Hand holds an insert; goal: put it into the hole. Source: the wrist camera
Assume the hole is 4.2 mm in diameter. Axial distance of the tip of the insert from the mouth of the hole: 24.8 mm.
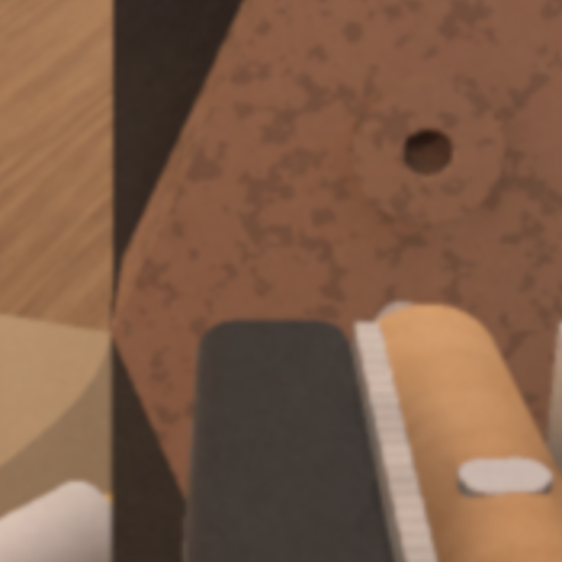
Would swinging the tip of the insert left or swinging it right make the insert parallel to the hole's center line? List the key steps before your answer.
Tip at x=400, y=324
20 mm back along its center line: x=467, y=482
If it were straight, that would be at x=420, y=474
The difference has a component of 44.8 px right
At about 16.24 px/mm, that's 44.8 / 16.24 = 2.8 mm
Its back end leans asin(2.8 / 20) = 8° that way, so its tip points left
Answer: right
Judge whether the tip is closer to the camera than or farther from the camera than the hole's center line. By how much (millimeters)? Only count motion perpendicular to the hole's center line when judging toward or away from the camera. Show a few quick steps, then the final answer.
Tip at x=400, y=324, hole at x=427, y=153
Gap along the axis ≈ 24.8 mm
Pushed straight in, it lands at x=382, y=186
Its miss has a component of 25.6 px farther from the camera
Scale that way ≈ 11.05 px/mm
Offset = 25.6 / 11.05 = 2.3 mm
Answer: farther, 2.3 mm
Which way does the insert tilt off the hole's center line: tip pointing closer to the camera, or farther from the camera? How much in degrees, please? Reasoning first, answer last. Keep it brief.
If it were straight, the insert would be seen about 28° from end-on
It's seen about 31° from end-on
Its back end leans 31 - 28 = 3° farther from the camera, so its tip points closer to the camera
Answer: closer, 3 degrees
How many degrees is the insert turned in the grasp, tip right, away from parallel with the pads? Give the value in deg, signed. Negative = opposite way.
-4
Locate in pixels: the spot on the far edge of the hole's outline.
x=431, y=176
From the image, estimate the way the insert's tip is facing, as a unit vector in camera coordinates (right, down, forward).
[-0.07, -0.34, 0.94]
